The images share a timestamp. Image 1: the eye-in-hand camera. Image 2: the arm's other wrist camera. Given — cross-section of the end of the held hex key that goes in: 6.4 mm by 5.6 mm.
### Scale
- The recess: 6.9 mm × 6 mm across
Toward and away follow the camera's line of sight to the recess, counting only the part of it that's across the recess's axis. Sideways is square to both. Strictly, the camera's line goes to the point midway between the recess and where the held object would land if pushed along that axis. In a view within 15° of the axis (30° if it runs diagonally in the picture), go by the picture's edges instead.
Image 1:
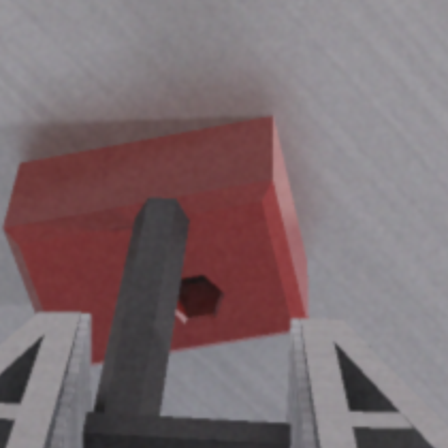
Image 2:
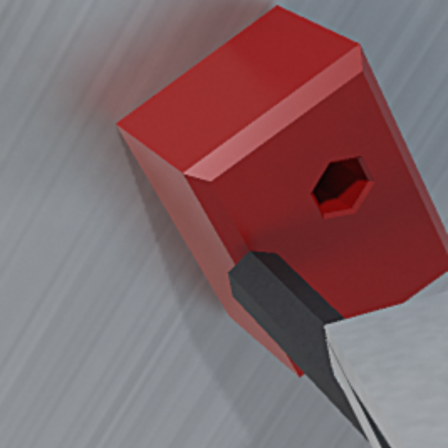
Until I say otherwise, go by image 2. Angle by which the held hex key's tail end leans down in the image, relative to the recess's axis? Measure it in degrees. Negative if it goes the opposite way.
5
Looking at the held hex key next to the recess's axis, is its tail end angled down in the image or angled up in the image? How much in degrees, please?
down, 5 degrees
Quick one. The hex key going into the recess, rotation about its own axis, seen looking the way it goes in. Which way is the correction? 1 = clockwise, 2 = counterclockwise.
2
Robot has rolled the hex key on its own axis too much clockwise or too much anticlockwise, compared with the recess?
clockwise
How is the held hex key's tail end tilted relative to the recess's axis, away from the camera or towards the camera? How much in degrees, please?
towards, 1 degree
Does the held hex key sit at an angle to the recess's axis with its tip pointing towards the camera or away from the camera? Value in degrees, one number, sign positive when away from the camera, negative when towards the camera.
1
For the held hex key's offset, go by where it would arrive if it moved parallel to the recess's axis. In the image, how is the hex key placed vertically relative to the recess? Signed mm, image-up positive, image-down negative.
-12.8 mm
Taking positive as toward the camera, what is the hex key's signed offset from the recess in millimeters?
+4.2 mm
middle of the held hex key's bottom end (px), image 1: (162, 217)
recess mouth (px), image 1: (194, 298)
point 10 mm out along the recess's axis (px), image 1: (190, 348)
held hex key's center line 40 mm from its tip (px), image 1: (125, 418)
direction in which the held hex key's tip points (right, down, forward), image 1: [0.05, -0.58, 0.81]
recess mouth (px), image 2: (342, 187)
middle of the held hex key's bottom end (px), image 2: (252, 273)
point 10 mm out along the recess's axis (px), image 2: (403, 225)
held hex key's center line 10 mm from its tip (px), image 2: (301, 322)
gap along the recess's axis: 2.0 mm
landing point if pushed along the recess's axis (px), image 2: (242, 264)
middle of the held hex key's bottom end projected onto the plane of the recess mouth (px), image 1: (163, 208)
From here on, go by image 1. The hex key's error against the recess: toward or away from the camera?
Toward
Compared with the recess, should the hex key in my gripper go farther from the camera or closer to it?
It should go farther from the camera.
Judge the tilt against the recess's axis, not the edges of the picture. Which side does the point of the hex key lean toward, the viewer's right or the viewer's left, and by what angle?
The viewer's right, 2°
